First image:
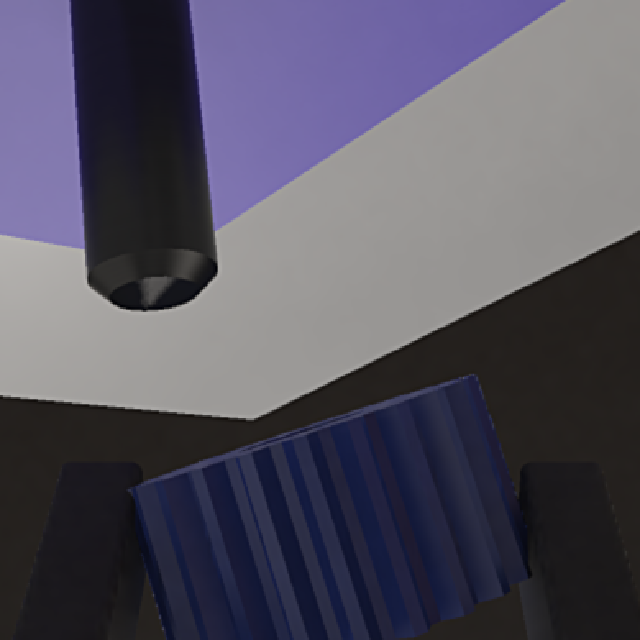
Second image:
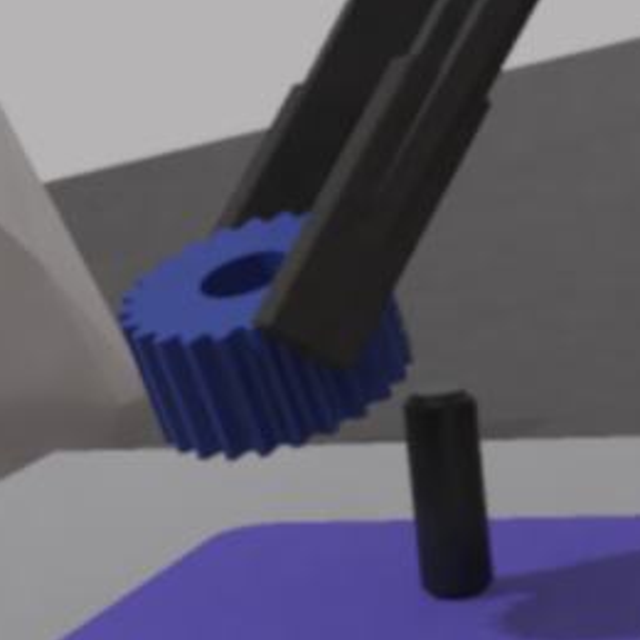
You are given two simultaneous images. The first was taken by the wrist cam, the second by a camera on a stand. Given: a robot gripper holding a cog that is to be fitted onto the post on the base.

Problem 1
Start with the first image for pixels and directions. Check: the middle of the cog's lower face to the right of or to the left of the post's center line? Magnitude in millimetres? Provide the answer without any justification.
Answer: Right, 11 mm

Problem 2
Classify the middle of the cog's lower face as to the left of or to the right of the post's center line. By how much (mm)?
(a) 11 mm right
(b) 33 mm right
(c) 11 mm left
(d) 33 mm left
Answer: a

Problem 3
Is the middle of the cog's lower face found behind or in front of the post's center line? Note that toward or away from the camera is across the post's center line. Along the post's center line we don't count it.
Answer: Behind

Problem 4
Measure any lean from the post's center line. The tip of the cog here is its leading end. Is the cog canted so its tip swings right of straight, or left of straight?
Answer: Left

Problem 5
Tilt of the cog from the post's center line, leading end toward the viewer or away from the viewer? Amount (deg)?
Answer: Toward, 16°

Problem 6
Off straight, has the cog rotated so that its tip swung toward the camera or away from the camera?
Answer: Toward the camera
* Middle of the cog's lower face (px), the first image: [301, 431]
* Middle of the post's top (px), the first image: [154, 294]
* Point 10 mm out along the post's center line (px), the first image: [165, 423]
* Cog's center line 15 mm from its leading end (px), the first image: [353, 596]
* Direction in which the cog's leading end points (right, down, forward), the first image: [-0.31, -0.94, 0.16]
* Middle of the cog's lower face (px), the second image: [288, 389]
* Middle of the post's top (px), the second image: [437, 389]
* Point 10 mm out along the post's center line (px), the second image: [430, 315]
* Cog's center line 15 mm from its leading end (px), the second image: [250, 287]
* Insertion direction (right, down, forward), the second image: [0.08, 0.98, 0.17]
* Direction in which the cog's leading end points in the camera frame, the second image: [0.23, 0.87, 0.45]
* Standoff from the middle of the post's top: 6 mm
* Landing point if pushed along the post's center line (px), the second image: [293, 432]
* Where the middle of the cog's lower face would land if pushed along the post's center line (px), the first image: [293, 372]
